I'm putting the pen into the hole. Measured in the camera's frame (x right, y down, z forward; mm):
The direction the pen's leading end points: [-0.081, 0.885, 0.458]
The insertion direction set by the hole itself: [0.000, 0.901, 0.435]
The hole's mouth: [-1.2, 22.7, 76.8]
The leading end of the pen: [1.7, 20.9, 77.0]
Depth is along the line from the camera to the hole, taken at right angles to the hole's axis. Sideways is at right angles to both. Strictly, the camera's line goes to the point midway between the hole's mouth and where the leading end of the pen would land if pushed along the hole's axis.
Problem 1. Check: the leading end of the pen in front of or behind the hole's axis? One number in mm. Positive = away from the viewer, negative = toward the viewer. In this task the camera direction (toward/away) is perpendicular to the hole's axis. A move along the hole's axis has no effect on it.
1
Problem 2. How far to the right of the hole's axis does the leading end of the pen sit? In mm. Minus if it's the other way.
3
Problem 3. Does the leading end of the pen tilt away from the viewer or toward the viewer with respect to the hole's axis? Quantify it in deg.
Away, 2 degrees
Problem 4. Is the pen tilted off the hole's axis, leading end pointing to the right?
No
